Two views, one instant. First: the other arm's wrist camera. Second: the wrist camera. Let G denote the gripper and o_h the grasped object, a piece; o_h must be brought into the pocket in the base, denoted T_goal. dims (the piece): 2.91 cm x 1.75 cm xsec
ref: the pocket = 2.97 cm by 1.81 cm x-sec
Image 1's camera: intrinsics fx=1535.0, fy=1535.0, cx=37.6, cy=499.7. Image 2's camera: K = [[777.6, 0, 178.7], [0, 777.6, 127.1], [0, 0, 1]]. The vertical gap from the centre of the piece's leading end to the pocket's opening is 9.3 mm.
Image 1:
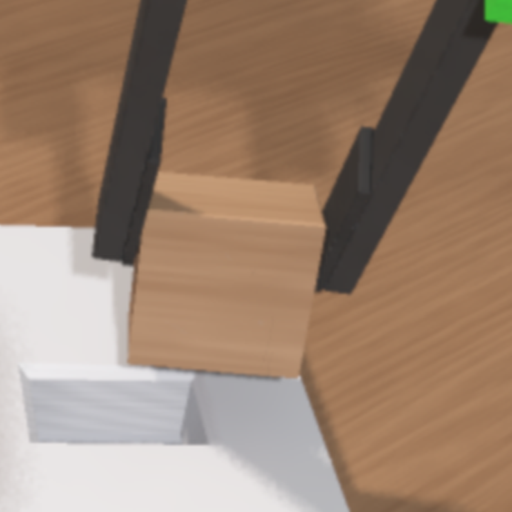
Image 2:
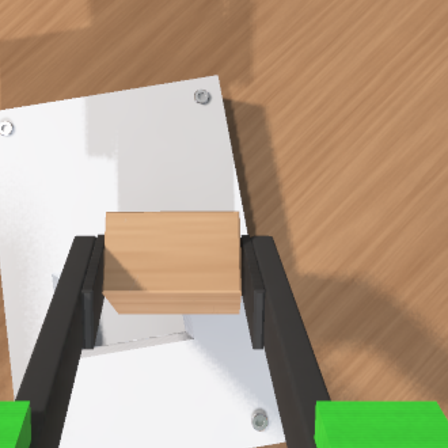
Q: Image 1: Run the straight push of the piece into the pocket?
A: Not yet. Swing the piece's rear end 3 degrees right and 9 degrees to the near side, pivoting on its leading end. Twist it 10 degrees counterclockwise, as seen from its rear end. Shift the piece 14 mm left and 8 mm to the near side. Then slide it straight in.
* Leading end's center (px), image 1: [210, 348]
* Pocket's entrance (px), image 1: [118, 403]
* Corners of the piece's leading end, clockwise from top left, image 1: [127, 319], [289, 333], [298, 380], [127, 365]
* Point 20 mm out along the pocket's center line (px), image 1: [134, 309]
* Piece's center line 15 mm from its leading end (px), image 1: [221, 270]
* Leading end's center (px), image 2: [179, 278]
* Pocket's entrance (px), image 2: [122, 305]
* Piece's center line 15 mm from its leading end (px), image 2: [175, 264]
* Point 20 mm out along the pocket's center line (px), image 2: [114, 304]
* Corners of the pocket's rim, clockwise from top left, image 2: [60, 279], [173, 260], [185, 332], [69, 352]
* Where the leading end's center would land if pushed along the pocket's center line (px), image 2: [179, 280]
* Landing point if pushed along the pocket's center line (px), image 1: [201, 390]
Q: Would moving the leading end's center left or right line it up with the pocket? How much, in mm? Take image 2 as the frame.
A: Left, 15 mm
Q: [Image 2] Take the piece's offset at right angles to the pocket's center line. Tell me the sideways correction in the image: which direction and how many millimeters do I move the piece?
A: Left, 15 mm
